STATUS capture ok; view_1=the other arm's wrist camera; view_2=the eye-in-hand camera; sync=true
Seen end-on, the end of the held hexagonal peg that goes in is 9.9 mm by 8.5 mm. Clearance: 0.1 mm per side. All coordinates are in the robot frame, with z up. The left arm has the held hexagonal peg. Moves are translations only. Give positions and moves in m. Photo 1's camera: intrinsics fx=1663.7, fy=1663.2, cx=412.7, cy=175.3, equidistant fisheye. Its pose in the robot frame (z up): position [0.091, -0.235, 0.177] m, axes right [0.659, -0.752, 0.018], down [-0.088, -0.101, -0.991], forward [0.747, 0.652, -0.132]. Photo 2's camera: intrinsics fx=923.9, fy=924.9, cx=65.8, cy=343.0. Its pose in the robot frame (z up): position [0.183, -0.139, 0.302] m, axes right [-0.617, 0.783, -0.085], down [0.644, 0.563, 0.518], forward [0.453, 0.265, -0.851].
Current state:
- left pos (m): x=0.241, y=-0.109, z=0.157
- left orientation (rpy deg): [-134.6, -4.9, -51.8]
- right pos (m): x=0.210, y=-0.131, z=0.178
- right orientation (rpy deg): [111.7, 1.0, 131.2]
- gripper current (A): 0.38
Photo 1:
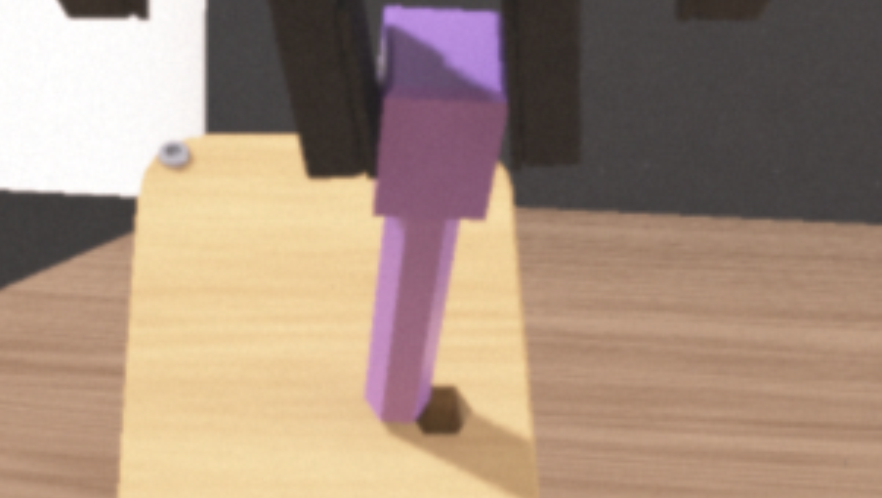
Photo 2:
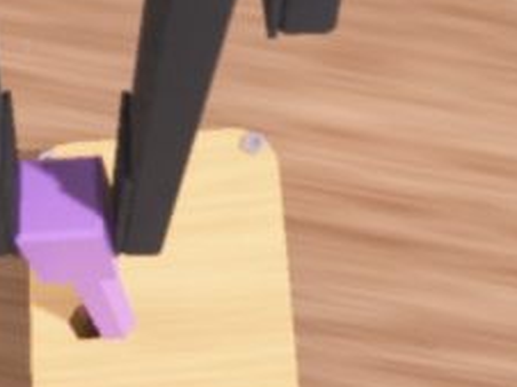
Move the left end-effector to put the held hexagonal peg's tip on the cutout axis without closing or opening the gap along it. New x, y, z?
x=0.245, y=-0.114, z=0.156

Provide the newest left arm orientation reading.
[-134.6, -4.9, -51.8]

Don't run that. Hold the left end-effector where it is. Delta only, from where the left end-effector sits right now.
x=0.000, y=0.000, z=0.000
